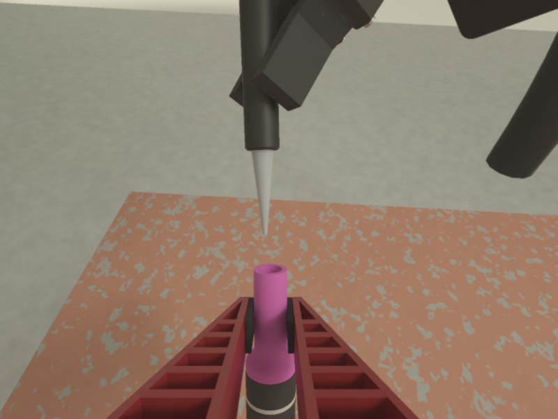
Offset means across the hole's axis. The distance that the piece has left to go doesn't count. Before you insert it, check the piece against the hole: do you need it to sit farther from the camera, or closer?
Closer
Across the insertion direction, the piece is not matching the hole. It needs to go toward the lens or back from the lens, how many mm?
Toward the lens, 3 mm.
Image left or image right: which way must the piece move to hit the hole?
Image right
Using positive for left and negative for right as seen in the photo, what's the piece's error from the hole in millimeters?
+2 mm
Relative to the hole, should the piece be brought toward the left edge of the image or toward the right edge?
It should be brought toward the right edge.
